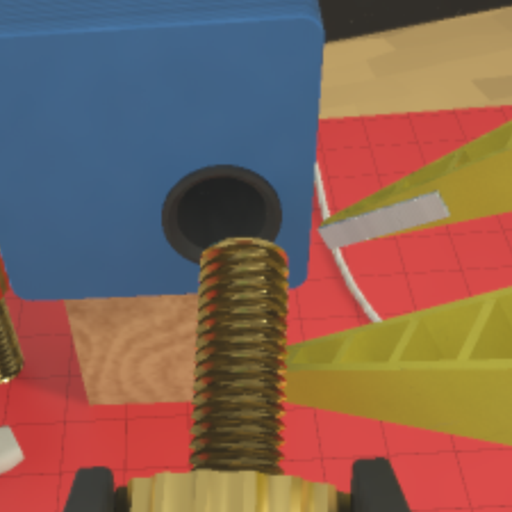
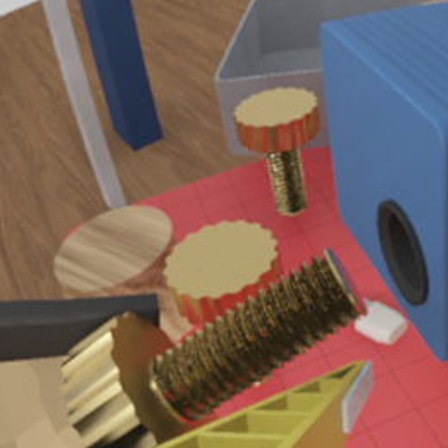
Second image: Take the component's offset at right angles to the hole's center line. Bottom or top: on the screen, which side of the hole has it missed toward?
bottom
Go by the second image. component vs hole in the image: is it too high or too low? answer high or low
low
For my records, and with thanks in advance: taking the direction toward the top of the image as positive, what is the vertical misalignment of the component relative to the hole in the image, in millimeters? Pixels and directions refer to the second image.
-2 mm
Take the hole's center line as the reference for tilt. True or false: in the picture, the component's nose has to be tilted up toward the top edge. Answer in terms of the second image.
False
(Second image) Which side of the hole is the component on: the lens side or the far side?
the lens side
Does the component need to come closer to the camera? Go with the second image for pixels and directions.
No.
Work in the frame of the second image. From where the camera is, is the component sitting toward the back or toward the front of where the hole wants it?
front
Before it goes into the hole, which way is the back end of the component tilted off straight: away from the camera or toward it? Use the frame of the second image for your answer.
The back end is tilted 18° away from the camera.
